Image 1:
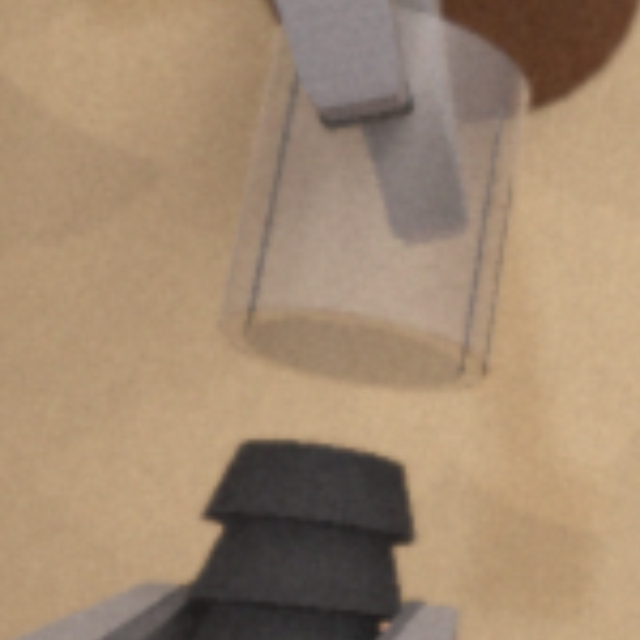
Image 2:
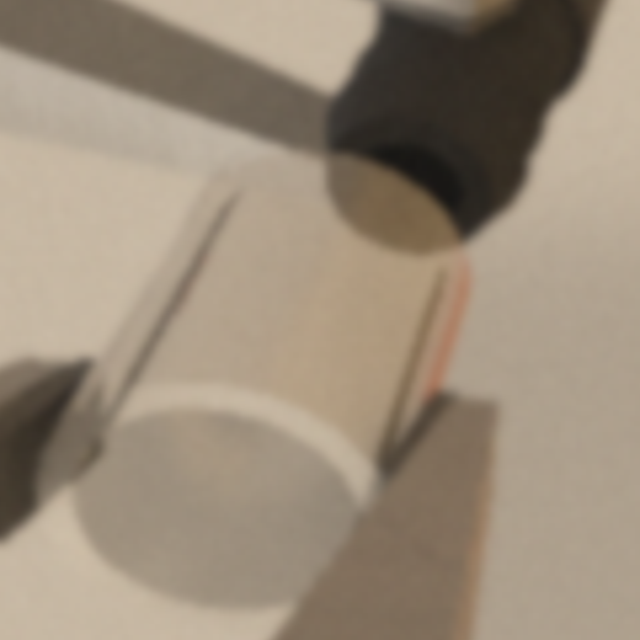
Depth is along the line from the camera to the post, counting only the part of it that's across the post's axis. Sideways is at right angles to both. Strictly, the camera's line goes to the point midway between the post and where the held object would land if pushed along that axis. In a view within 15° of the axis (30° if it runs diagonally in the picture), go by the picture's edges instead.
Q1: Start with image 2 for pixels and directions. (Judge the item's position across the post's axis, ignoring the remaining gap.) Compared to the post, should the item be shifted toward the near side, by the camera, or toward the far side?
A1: Toward the near side, 4 mm.
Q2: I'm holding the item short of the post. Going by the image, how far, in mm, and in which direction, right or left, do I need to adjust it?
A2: 3 mm, right
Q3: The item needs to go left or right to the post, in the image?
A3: Right
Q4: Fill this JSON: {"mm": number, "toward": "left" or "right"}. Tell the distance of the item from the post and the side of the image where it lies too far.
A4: {"mm": 3, "toward": "left"}
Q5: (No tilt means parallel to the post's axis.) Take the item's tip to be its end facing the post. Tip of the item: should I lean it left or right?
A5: Right.
